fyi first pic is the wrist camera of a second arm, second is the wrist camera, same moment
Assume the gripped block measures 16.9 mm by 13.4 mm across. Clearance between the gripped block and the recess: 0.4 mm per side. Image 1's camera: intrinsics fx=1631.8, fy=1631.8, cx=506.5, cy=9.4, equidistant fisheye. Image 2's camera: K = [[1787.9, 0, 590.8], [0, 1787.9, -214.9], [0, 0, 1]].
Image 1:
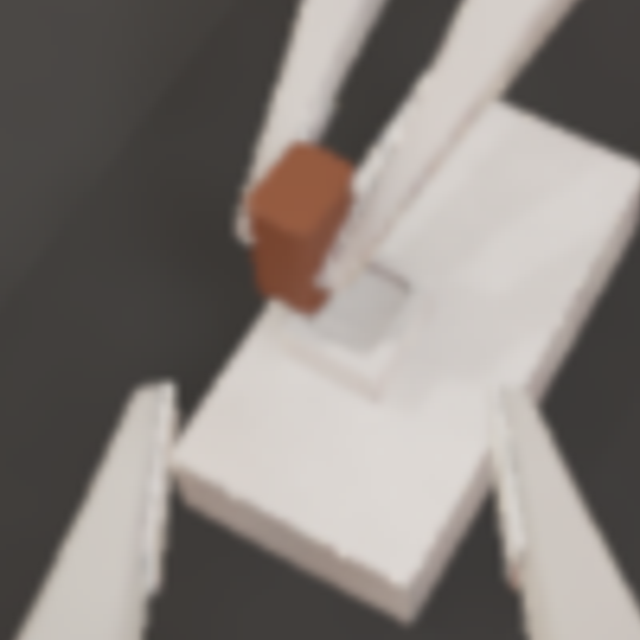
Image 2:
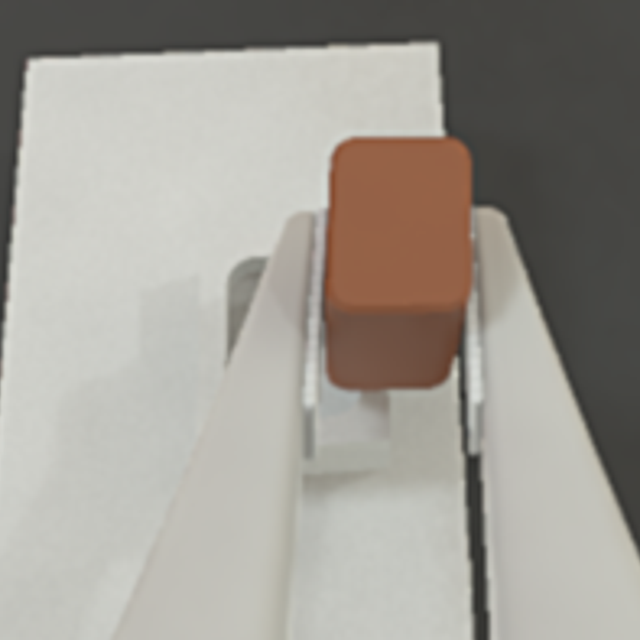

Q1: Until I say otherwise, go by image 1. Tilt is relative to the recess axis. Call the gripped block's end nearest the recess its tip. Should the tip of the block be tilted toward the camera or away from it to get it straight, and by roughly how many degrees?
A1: Away from the camera, 3°
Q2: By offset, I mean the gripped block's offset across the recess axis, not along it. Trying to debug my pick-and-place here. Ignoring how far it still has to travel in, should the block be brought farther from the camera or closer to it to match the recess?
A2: Closer
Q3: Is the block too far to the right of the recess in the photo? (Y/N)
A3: N
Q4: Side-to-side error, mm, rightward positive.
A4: -9 mm
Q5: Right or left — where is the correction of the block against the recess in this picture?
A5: Right
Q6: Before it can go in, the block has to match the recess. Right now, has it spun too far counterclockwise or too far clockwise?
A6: clockwise
